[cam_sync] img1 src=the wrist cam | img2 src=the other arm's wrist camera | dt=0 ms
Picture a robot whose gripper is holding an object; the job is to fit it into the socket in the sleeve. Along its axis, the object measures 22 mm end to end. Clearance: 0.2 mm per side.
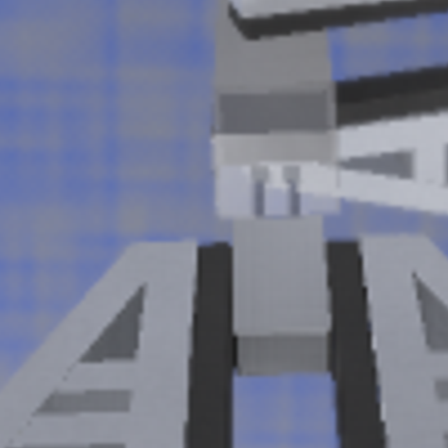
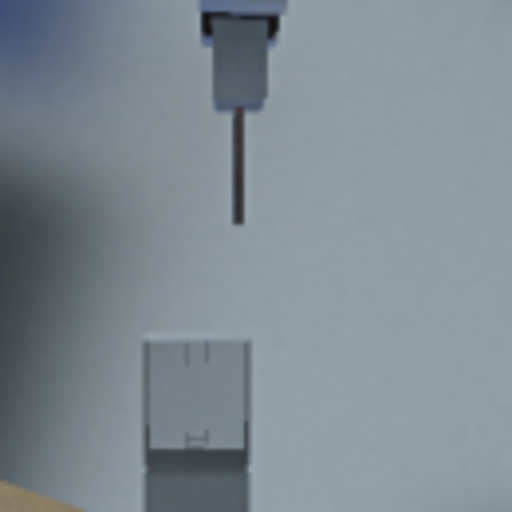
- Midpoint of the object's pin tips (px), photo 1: (275, 186)
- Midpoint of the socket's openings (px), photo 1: (276, 174)
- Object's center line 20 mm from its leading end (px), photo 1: (282, 338)
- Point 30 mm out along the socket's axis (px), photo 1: (283, 398)
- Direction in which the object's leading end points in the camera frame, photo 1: [-0.04, -0.57, 0.82]
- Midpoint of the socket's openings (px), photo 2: (196, 335)
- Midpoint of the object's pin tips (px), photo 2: (239, 225)
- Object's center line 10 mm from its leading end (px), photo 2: (238, 65)
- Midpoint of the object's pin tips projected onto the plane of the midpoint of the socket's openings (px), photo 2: (238, 335)
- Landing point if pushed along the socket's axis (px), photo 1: (274, 141)
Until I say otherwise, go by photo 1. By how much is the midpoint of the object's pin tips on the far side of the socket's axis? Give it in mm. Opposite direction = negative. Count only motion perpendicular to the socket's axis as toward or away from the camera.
-3
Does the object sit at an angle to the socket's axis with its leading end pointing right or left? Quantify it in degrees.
0°
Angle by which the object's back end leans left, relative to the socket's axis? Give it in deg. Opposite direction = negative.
0
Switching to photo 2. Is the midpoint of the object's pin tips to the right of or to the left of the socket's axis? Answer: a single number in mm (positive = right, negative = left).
+3
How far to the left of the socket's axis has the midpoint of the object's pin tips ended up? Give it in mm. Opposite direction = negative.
-3
